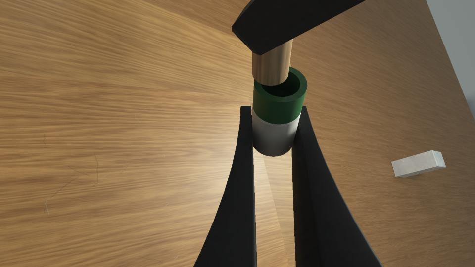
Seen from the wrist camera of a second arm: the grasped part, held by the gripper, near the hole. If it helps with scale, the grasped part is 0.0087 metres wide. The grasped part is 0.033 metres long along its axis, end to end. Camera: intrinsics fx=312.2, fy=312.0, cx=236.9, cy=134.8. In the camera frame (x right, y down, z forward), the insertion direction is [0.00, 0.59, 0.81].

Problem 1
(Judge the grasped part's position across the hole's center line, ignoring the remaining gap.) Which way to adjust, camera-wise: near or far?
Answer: Near.
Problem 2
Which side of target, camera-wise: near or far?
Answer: Far.
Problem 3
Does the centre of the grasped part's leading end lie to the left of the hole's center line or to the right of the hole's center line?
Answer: left
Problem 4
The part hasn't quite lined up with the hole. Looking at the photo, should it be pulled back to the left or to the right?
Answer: It should be pulled back to the right.
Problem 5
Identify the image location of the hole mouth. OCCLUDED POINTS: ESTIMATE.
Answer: (280, 82)
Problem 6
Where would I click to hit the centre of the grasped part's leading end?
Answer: (270, 72)
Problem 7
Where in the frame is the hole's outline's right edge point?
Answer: (300, 84)
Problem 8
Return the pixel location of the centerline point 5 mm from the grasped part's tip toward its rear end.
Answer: (271, 56)
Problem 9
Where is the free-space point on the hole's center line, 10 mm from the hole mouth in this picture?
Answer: (285, 48)
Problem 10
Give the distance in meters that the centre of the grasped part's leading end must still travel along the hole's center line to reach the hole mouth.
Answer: 0.0014 m
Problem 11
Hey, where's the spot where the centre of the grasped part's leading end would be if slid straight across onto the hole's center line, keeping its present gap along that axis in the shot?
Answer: (281, 78)
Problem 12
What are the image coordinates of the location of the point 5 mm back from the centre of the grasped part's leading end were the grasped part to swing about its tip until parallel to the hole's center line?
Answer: (272, 56)
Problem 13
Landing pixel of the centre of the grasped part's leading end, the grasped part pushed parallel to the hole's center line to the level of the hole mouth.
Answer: (269, 76)
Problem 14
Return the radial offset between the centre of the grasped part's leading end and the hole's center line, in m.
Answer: 0.0032 m
